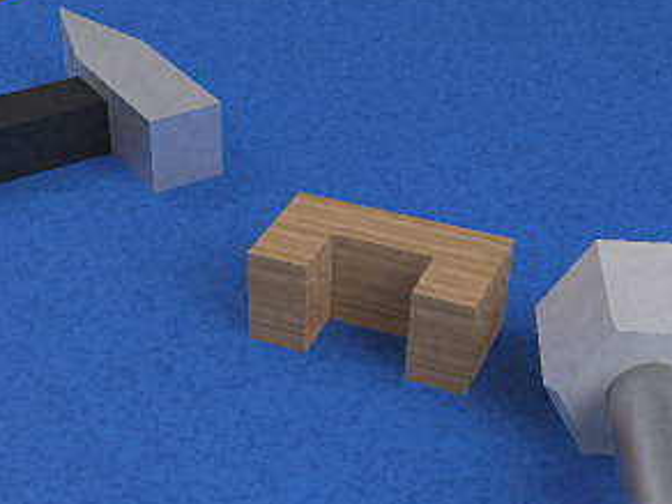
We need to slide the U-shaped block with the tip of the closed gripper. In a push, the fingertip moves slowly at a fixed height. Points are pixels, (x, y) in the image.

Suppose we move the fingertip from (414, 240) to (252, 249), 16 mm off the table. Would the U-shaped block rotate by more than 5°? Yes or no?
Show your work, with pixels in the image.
In the image, it goes mostly left.
The center of mass is at (382, 284).
The push's line passes above the center of mass.
Pushing left, above the center of mass, turns it counterclockwise.
Answer: Yes
